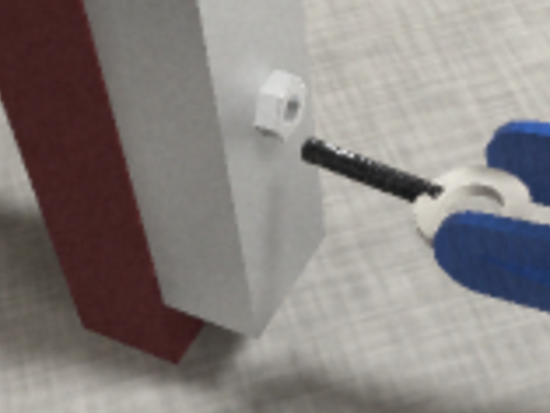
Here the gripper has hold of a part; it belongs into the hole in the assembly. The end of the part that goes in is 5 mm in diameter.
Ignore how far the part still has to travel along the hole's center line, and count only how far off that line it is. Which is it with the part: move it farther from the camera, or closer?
Move it closer to the camera, 6.6 mm.

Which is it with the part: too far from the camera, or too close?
Too far from the camera, 6.6 mm.

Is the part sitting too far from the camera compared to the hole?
Yes

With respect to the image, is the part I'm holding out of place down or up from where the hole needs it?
down

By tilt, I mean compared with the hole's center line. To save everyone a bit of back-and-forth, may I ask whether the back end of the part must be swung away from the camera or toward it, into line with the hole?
Away

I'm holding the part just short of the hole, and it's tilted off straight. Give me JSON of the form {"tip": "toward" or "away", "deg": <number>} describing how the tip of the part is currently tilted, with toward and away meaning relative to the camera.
{"tip": "away", "deg": 13.4}

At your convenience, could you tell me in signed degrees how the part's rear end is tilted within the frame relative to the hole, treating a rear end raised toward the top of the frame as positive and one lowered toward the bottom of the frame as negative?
-2.7°

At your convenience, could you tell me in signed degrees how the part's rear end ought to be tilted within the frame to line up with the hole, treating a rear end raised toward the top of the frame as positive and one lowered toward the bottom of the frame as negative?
+2.7°

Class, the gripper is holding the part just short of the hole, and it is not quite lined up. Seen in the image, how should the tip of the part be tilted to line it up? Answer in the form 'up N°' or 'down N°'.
down 2.7°
